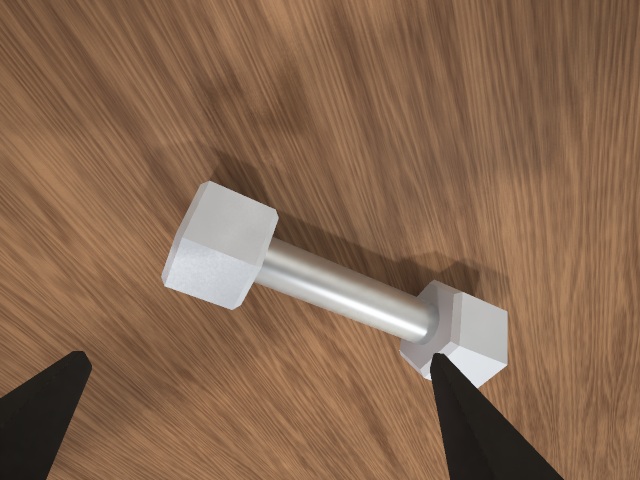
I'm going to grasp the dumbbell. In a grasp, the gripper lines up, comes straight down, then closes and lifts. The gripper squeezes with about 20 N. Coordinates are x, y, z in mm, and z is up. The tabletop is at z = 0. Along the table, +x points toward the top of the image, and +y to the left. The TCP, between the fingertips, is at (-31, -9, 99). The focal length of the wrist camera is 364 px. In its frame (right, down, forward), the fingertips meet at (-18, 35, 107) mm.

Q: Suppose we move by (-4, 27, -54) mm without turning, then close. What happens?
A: It slips out of the fingers as they lift.

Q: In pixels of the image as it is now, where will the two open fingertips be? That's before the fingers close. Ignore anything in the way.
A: (97, 259) and (335, 259)

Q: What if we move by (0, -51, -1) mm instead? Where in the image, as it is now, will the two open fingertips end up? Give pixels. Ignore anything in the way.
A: (259, 357) and (604, 360)

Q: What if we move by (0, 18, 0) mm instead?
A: (27, 358) and (369, 360)

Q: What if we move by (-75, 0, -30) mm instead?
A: (178, 407) and (389, 409)

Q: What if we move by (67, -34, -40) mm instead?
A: (201, 86) and (562, 85)
